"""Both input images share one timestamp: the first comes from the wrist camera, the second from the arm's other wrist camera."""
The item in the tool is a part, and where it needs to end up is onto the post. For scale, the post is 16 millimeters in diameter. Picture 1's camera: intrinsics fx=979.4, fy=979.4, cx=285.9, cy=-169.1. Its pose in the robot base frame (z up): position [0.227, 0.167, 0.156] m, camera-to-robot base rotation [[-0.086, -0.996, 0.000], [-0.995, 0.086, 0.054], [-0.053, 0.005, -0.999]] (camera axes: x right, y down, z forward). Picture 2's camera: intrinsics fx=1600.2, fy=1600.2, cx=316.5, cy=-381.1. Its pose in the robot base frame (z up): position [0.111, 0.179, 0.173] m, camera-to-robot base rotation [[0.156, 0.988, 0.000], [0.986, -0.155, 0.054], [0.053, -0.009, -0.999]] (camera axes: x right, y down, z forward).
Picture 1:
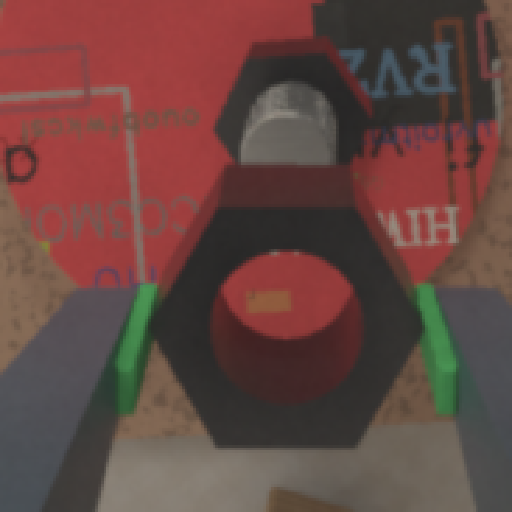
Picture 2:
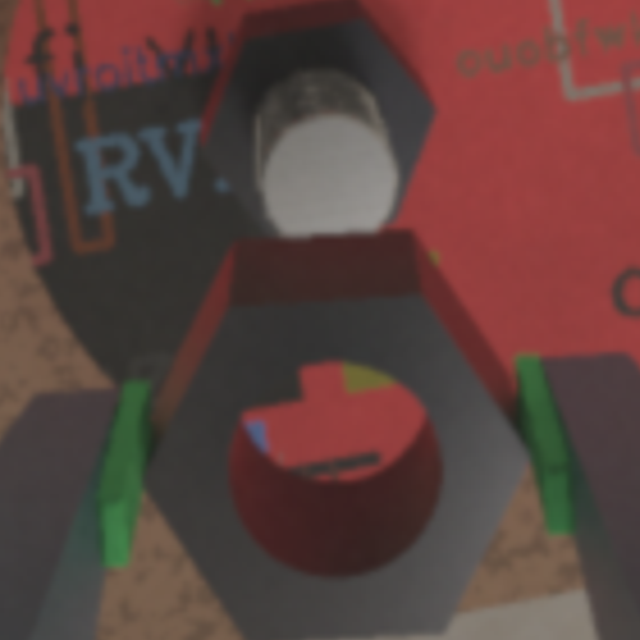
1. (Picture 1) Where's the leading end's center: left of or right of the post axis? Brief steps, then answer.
Leading end at [286, 270], post at [286, 159]
Gap along the axis ≈ 43.8 mm
Pushed straight on, it lands at [300, 149]
Its miss has a component of 12.7 px right
Scale that way ≈ 6.09 px/mm
Offset = 12.7 / 6.09 = 2.1 mm
So: right
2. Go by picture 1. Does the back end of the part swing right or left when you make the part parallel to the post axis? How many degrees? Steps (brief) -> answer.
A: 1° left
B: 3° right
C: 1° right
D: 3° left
Leading end at [286, 270]
10 mm back along its center line: [286, 311]
If it were straight, that would be at [281, 311]
The difference has a component of 4.8 px right
At about 9.14 px/mm, that's 4.8 / 9.14 = 0.5 mm
Its back end leans asin(0.5 / 10) = 3° that way, so its leading end points left
So: D
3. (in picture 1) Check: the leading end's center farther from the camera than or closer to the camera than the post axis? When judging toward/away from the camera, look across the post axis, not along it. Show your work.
Picture 1: leading end at [286, 270], post at [286, 159]
Picture 2: leading end at [333, 384], post at [328, 183]
Let g be the gap along the axis, d the offset away from picture 1's camera, and s the offset to the right in picture 1
s ≈ 2.1 mm
In picture 1 it looks 12.5 mm out along the axis: 0.33 g + 0.95 d - 0.02 s = 12.5
In picture 2 it looks 15.7 mm out along the axis: 0.33 g - 0.92 d - 0.22 s = 15.7
Solving: g = 43.6 mm, d = -1.9 mm
So: closer
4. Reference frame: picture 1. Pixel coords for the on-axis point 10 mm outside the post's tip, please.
[283, 181]
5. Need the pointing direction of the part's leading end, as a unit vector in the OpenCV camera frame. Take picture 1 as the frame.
[0.00, 0.00, 1.00]
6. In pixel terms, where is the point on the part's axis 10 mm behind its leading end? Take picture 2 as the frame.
[335, 446]
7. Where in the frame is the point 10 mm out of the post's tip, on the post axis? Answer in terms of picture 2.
[334, 216]
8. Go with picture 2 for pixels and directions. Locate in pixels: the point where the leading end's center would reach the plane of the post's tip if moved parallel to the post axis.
[308, 200]
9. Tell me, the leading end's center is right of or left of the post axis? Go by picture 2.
left
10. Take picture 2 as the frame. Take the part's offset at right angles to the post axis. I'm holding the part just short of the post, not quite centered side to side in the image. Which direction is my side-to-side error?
Leftward.
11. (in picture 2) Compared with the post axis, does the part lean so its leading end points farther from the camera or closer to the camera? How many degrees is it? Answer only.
0°
